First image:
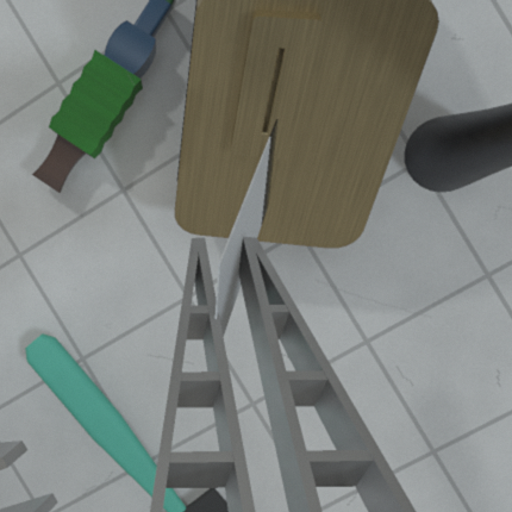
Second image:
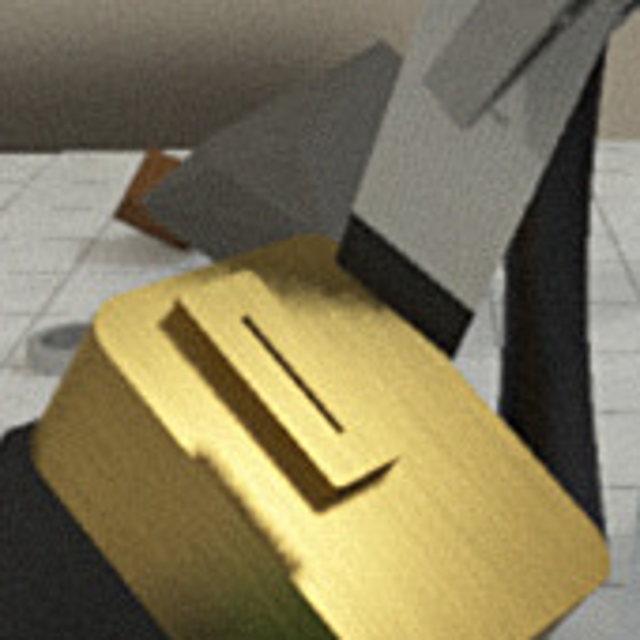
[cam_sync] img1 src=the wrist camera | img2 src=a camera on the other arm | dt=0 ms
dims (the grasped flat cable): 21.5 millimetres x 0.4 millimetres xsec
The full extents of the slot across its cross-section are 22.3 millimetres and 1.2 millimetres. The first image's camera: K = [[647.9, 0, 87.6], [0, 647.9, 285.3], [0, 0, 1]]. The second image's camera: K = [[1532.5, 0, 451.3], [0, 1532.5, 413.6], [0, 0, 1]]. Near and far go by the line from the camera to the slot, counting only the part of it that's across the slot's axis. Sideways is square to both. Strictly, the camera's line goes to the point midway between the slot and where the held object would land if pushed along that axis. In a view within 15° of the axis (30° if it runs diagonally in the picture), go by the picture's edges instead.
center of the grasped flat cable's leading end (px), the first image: (272, 163)
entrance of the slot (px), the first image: (273, 93)
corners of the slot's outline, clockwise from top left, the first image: (279, 49), (284, 49), (267, 133), (262, 133)
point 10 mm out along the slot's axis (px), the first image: (274, 113)
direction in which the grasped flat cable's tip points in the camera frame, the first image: [0.37, -0.57, 0.74]
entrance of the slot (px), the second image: (292, 373)
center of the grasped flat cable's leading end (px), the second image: (393, 310)
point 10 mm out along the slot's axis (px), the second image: (322, 329)
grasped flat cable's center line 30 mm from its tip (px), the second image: (459, 147)
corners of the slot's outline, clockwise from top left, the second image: (241, 318), (247, 316), (343, 430), (338, 432)
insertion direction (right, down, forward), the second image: [-0.49, 0.60, 0.63]
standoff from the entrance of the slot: 21 mm
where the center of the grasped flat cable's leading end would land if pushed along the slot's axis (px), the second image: (323, 407)
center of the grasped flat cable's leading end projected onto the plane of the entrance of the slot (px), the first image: (269, 117)
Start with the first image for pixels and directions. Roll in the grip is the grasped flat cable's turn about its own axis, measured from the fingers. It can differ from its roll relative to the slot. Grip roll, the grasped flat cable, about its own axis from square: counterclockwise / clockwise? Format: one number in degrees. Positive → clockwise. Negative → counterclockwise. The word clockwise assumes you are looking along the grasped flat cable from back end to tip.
-3
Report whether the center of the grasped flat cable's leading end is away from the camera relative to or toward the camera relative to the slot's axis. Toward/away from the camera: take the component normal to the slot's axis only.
away
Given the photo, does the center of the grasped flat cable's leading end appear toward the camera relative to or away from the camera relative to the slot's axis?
away
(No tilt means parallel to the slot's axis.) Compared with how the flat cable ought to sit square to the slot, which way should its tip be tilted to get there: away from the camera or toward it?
Toward it
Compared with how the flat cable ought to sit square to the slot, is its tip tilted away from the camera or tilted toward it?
Away from the camera
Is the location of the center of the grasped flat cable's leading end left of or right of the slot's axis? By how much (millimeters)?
left, 1 mm
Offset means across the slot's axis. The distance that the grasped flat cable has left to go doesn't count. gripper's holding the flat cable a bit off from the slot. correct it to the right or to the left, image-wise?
to the right
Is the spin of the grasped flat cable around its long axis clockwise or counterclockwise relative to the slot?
counterclockwise
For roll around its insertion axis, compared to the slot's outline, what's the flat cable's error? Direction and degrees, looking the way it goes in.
Counterclockwise 5°
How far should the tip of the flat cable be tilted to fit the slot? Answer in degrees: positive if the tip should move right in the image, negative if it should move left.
-10°
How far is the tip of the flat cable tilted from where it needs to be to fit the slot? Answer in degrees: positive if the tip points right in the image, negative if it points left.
+10°
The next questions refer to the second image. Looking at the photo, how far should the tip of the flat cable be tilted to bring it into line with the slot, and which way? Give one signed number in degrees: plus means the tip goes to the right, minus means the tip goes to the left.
-10°
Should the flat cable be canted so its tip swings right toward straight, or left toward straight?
Left
